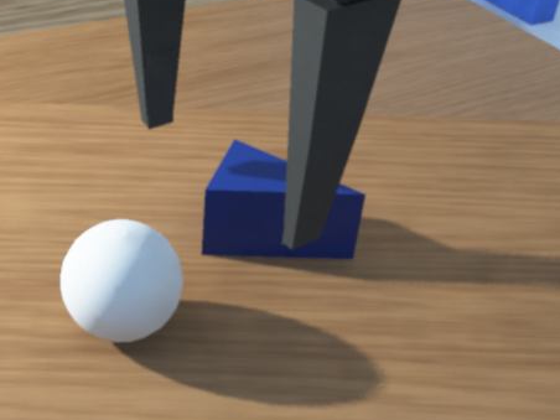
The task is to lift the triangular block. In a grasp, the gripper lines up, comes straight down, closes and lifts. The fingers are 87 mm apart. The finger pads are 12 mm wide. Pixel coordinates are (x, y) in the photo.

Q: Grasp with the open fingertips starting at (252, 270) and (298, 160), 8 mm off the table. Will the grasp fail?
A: No.
